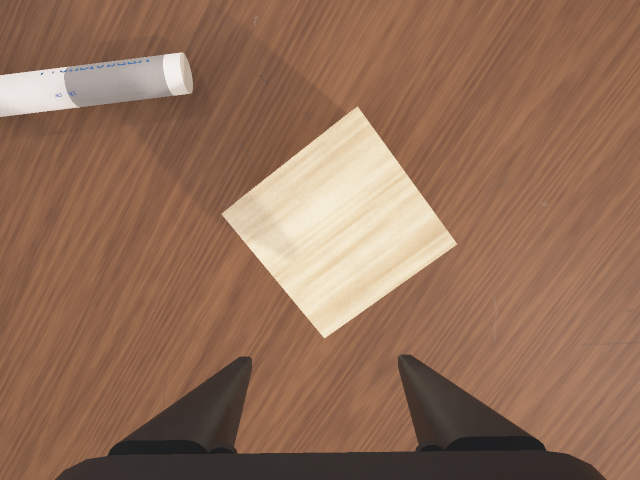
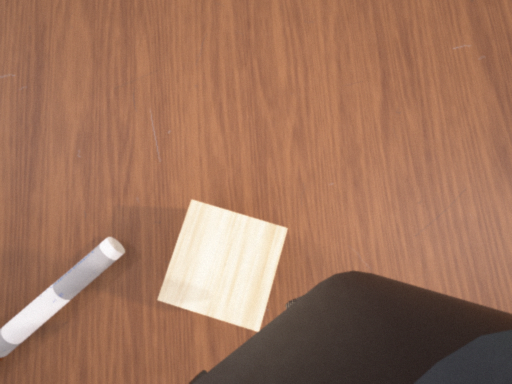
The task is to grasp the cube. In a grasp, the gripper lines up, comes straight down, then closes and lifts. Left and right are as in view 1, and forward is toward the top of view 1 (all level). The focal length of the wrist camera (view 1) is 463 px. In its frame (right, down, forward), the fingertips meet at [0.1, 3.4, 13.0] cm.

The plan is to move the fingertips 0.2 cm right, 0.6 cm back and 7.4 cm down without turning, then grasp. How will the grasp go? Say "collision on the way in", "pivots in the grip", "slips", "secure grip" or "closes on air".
slips
